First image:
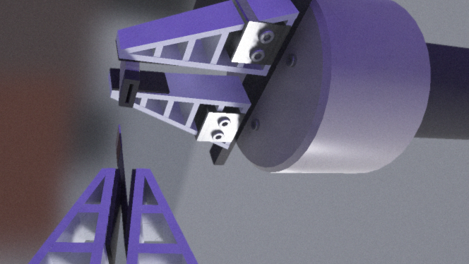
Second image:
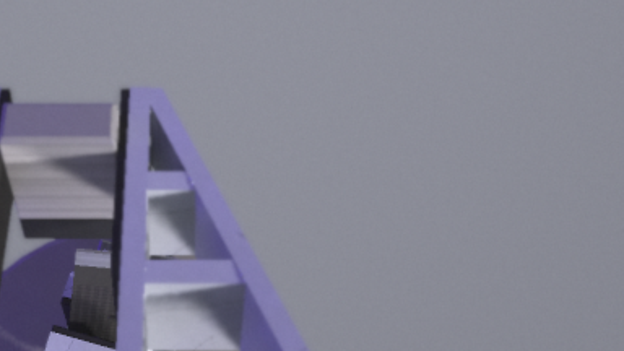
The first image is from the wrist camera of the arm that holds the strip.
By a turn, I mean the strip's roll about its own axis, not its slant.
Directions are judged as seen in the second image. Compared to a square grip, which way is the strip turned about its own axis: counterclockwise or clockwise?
counterclockwise
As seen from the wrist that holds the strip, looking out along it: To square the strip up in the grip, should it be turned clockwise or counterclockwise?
counterclockwise
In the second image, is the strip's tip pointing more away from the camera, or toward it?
toward
